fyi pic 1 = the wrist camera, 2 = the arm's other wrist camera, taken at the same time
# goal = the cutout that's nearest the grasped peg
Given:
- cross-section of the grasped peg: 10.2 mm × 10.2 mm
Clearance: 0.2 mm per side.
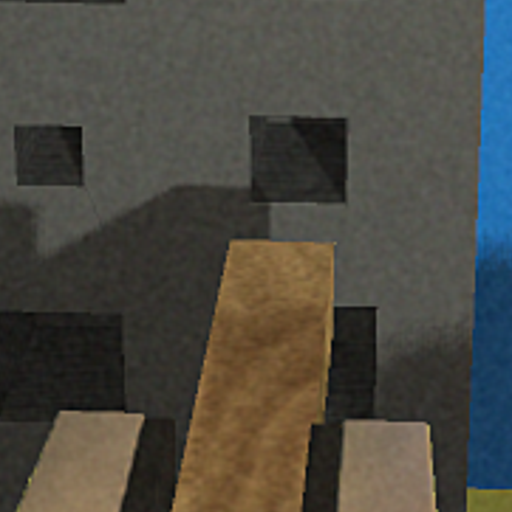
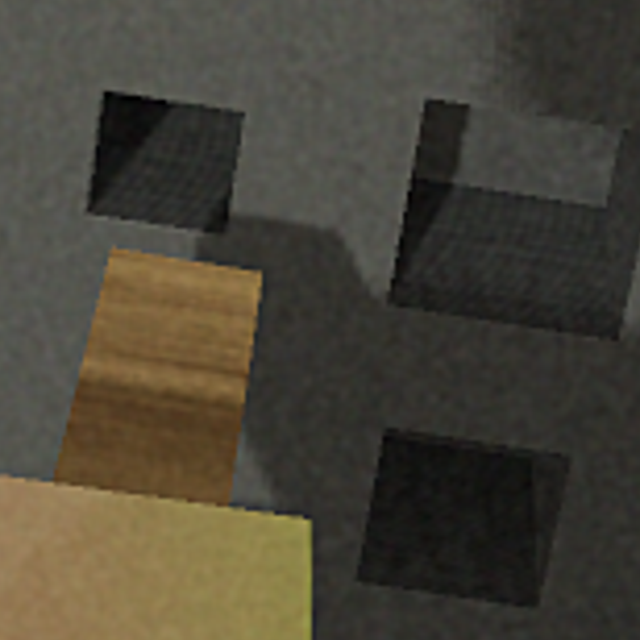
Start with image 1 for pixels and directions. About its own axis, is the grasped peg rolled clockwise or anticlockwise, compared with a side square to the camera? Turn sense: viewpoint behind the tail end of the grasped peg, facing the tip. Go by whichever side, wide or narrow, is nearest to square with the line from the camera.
Anticlockwise
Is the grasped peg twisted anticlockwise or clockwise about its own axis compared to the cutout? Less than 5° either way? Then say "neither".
neither
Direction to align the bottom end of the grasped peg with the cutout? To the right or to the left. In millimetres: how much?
Left, 0.5 mm
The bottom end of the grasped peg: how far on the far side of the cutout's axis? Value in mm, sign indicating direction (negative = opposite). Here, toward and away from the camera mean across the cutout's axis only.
3.0
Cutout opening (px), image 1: (297, 161)
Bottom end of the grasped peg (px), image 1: (281, 286)
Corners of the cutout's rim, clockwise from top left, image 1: (249, 117), (346, 119), (345, 205), (249, 202)
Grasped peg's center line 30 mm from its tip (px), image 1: (252, 478)
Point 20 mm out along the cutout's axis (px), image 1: (282, 255)
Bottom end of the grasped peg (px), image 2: (176, 325)
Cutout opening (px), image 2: (165, 165)
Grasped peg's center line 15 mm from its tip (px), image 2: (149, 458)
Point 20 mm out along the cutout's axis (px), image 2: (132, 311)
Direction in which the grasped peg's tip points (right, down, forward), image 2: [0.03, -0.34, 0.94]
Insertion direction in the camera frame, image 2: [0.03, -0.35, 0.94]
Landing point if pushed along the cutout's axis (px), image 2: (205, 171)
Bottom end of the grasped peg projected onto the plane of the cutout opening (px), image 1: (298, 186)
